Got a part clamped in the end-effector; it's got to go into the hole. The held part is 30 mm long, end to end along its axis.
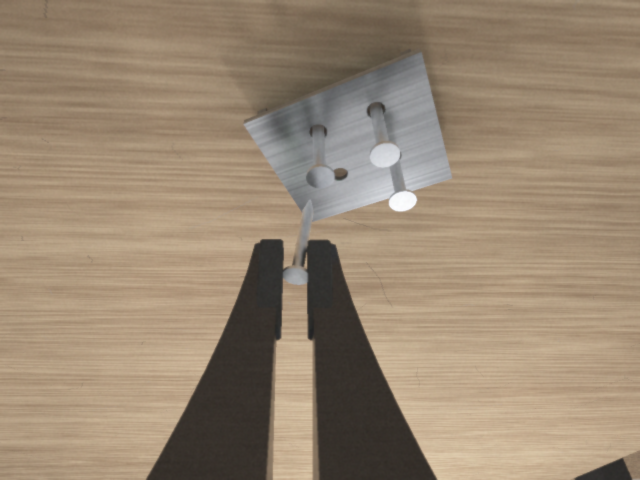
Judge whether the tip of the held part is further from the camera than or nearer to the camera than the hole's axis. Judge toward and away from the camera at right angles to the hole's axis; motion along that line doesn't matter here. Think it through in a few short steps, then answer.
Tip at (310, 199), hole at (339, 174)
Gap along the axis ≈ 8.4 mm
Pushed straight in, it lands at (309, 182)
Its miss has a component of 5.8 px further from the camera
Scale that way ≈ 2.3 px/mm
Offset = 5.8 / 2.3 = 2.5 mm
Answer: Further

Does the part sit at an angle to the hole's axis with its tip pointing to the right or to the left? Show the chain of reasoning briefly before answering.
Tip at (310, 199)
30 mm back along its center line: (296, 275)
If it were straight, that would be at (311, 276)
The difference has a component of 15.3 px to the left
At about 3.63 px/mm, that's 15.3 / 3.63 = 4.2 mm
Its tail end leans asin(4.2 / 30) = 8° that way, so its tip points to the right
Answer: Right
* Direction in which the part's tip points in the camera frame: [0.12, -0.76, 0.64]
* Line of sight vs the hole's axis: 41 degrees
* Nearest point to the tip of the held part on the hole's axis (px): (341, 192)
